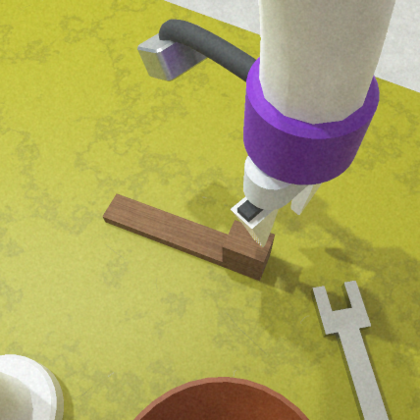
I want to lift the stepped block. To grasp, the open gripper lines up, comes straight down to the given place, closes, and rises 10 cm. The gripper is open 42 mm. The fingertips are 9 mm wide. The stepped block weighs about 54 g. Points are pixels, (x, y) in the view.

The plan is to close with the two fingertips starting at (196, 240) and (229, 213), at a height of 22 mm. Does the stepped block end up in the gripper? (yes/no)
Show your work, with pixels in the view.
Way in: clear.
Between the pads: nothing. They close 10 mm short of it.
Answer: no
